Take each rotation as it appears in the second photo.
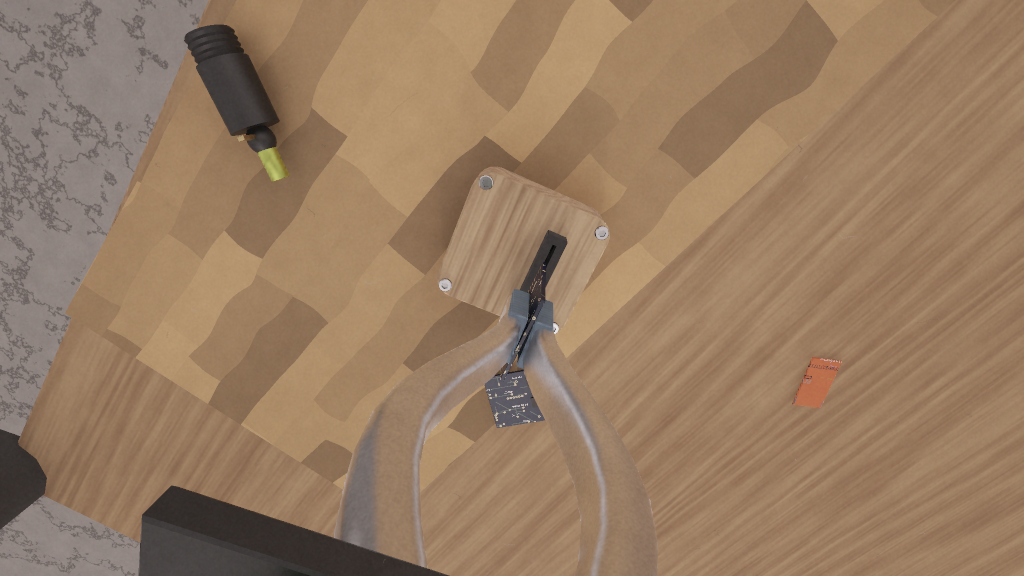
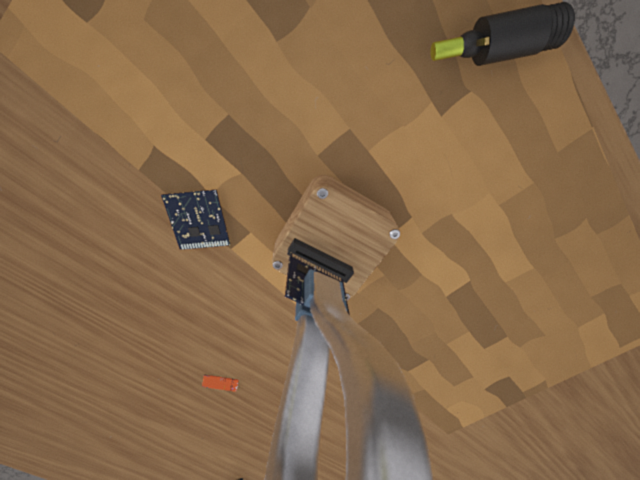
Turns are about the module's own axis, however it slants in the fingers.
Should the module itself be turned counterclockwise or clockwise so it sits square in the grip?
counterclockwise
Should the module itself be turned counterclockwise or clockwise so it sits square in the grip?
counterclockwise
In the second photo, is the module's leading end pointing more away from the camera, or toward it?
away
